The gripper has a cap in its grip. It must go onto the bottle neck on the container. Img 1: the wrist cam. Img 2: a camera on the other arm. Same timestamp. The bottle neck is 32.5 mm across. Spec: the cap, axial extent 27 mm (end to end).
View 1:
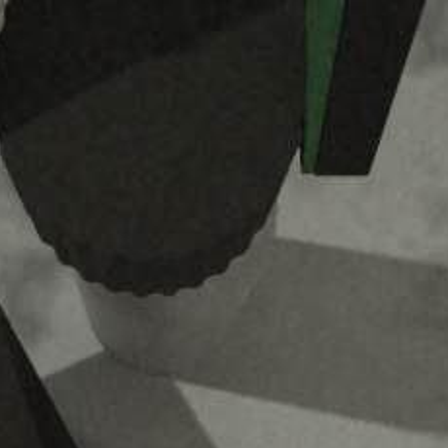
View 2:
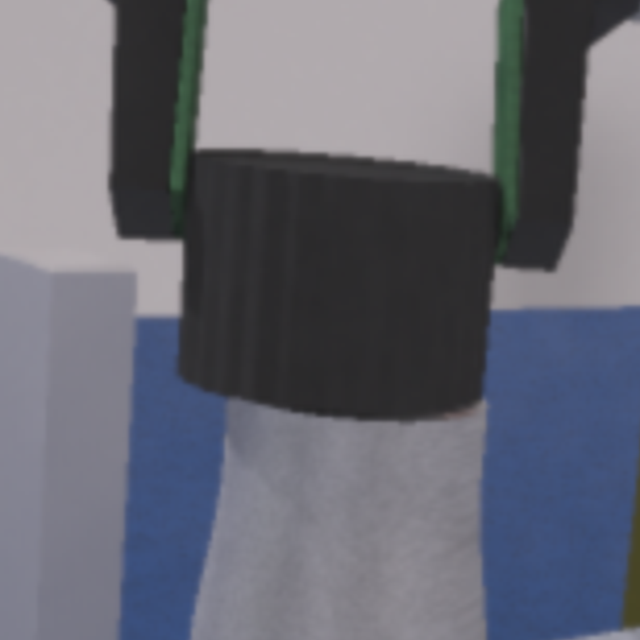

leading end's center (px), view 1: [148, 157]
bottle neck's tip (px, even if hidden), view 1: [173, 158]
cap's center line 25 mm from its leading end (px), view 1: [148, 97]
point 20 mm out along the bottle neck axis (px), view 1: [177, 112]
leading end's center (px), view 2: [331, 382]
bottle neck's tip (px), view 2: [359, 389]
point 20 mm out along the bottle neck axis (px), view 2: [371, 232]
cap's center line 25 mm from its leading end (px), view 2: [345, 183]
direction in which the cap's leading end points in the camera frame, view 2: [-0.09, 0.98, 0.19]
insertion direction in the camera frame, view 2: [-0.09, 0.98, 0.20]
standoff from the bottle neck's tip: 0.7 mm
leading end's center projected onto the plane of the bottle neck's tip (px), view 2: [330, 387]
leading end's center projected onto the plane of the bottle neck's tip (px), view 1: [148, 158]
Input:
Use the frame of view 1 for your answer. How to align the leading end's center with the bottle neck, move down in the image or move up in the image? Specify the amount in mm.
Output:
up, 0.1 mm
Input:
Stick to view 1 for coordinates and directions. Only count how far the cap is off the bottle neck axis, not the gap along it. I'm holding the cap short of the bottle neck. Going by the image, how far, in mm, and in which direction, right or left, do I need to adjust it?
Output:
3.6 mm, right
